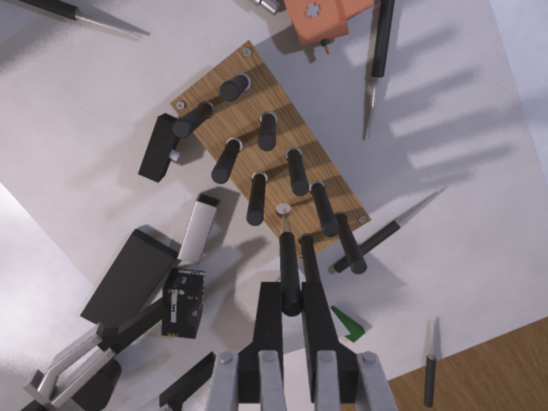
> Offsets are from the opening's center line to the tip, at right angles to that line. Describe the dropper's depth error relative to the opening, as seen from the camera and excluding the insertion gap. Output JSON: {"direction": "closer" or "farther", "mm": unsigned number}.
{"direction": "closer", "mm": 2.3}
